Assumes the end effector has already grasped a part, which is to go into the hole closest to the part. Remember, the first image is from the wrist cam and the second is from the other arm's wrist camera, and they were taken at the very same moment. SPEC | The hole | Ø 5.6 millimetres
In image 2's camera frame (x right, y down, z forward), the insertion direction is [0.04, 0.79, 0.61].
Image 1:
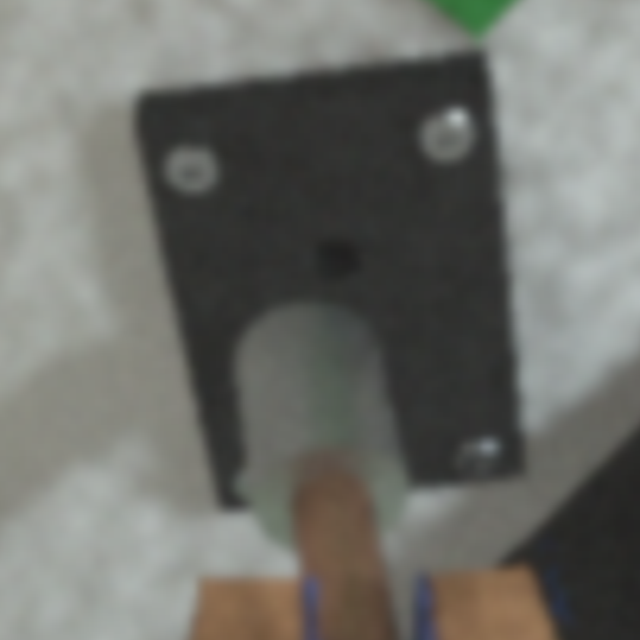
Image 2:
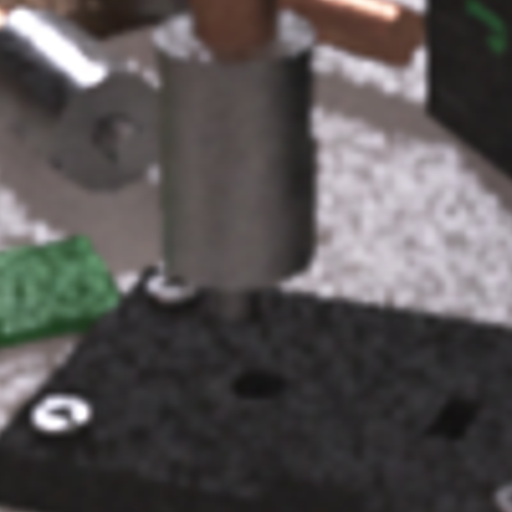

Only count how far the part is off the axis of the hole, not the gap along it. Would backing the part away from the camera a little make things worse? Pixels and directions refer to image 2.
No
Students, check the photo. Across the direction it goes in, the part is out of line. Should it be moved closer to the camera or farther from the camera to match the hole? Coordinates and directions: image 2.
Farther
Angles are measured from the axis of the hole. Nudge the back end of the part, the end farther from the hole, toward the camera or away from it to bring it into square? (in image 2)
Toward the camera
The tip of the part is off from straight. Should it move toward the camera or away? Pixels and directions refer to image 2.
away
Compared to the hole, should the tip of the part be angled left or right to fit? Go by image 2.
Right.
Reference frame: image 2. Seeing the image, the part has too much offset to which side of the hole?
The left
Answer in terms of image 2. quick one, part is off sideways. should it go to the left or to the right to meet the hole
to the right
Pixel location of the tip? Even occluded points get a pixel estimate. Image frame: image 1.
[302, 325]
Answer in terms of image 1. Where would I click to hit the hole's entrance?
[337, 259]
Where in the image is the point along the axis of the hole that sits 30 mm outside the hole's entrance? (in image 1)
[351, 448]
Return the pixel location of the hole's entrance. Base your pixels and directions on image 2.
[259, 384]
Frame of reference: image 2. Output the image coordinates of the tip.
[239, 311]
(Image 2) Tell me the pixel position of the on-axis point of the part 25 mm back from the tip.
[235, 50]
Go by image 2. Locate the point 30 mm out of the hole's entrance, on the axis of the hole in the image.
[244, 94]
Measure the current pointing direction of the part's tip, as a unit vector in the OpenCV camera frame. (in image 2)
[0.01, 0.83, 0.55]
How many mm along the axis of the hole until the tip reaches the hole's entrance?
10 mm
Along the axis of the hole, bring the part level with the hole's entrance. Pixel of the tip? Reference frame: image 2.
[245, 406]
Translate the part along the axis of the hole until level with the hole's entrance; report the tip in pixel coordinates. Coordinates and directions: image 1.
[299, 266]
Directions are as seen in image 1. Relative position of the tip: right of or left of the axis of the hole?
Left
